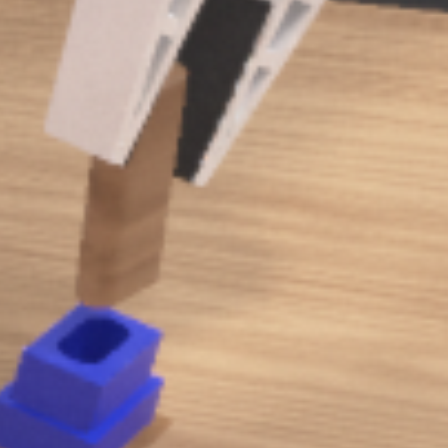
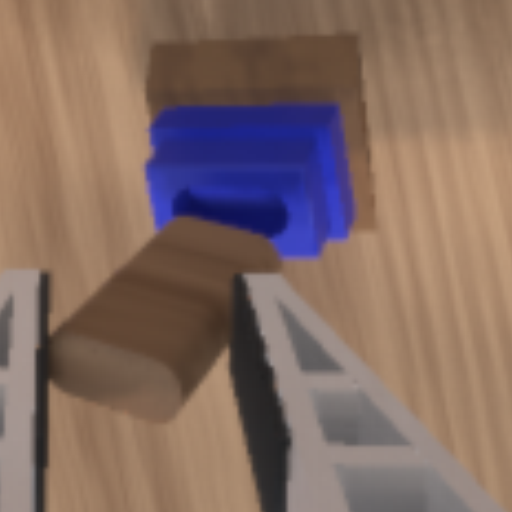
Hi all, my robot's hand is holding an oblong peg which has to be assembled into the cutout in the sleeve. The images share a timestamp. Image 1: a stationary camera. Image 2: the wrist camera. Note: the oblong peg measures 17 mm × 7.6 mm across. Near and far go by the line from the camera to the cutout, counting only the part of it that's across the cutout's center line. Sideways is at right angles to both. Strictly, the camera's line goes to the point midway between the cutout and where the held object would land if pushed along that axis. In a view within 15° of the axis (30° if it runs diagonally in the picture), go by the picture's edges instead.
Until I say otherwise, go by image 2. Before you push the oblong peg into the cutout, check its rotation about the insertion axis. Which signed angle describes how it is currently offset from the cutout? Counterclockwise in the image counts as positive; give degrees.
-11.8°
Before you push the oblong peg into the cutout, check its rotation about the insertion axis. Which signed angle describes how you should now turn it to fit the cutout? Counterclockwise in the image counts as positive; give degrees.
+11.8°
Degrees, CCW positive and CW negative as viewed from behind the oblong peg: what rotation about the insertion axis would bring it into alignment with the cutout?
11.8°
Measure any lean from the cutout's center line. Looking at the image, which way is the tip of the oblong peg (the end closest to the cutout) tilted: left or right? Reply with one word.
right
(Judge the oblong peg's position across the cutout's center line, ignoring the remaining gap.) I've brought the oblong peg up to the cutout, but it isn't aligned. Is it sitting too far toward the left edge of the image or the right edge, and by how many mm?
The right edge, 1.6 mm
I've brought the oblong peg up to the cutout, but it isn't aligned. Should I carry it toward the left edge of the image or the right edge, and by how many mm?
The left edge, 1.6 mm
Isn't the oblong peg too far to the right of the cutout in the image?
Yes
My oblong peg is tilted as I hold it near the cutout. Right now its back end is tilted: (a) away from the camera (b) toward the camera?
b
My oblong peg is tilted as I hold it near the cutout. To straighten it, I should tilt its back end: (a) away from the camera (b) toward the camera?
a
